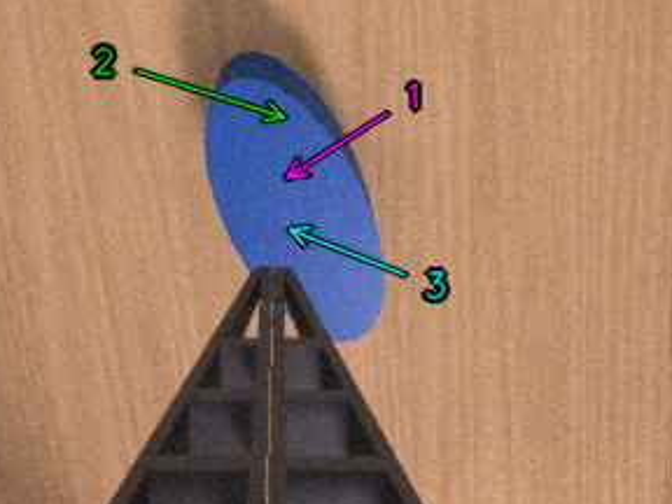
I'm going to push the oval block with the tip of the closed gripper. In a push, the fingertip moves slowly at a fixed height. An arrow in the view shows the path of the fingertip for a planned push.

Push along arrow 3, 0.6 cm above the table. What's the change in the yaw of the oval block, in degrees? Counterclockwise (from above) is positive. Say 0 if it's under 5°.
-27
